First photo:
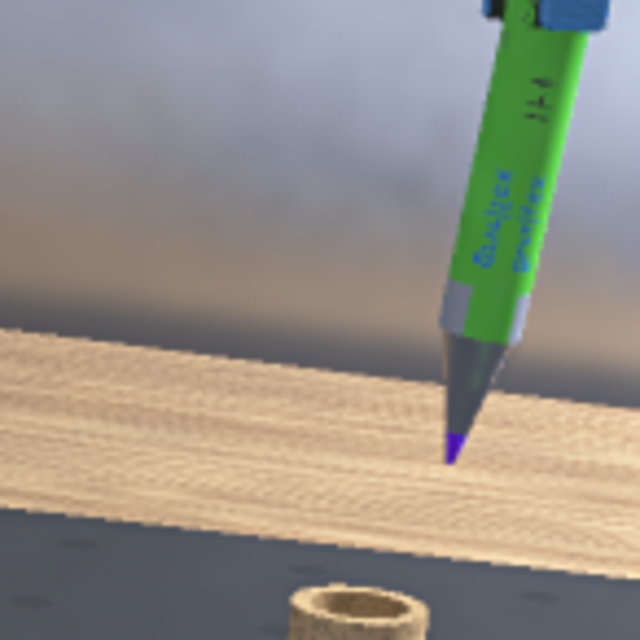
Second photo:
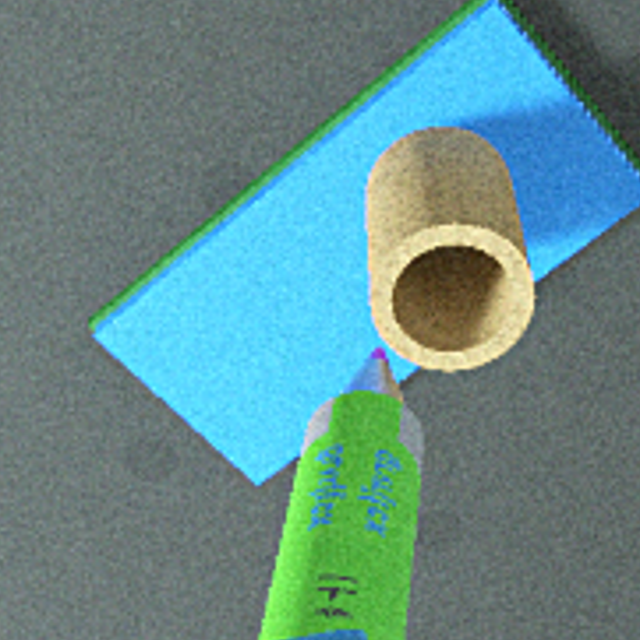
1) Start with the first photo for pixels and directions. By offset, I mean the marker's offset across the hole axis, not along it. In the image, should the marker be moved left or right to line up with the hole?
Left

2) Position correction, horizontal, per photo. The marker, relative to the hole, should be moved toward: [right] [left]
Left

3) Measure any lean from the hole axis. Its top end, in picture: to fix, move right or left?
left

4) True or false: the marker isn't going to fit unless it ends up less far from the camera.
False
